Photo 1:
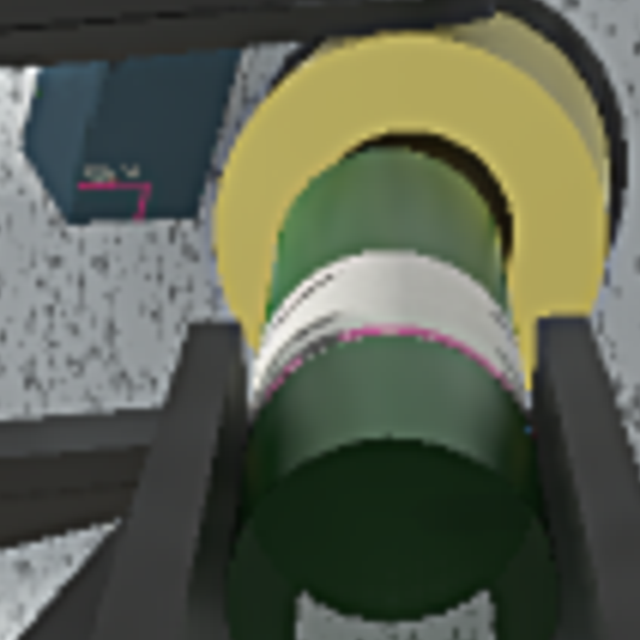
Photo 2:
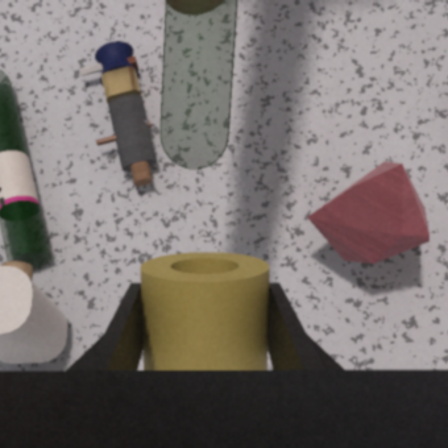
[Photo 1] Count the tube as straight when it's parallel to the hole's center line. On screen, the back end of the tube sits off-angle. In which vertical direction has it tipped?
Down
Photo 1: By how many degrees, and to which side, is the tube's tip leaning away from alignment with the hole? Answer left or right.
4 degrees, left
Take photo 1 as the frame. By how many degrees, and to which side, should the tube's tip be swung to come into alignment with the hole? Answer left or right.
4 degrees, right
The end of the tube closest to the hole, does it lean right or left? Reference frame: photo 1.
It leans left.
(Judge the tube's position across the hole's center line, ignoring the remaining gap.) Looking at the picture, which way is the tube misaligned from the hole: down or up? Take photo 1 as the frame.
Up
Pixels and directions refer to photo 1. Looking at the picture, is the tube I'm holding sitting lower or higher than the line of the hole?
higher
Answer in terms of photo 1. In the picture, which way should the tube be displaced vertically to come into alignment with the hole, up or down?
Down
